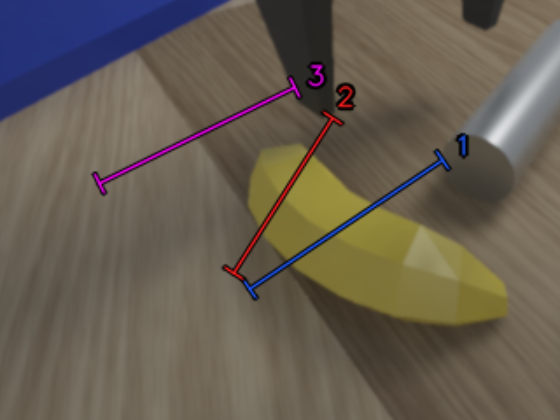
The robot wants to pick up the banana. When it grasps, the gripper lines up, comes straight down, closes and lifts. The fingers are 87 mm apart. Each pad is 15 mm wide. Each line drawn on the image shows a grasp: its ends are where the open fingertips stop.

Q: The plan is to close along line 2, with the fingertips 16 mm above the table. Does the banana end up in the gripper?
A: No
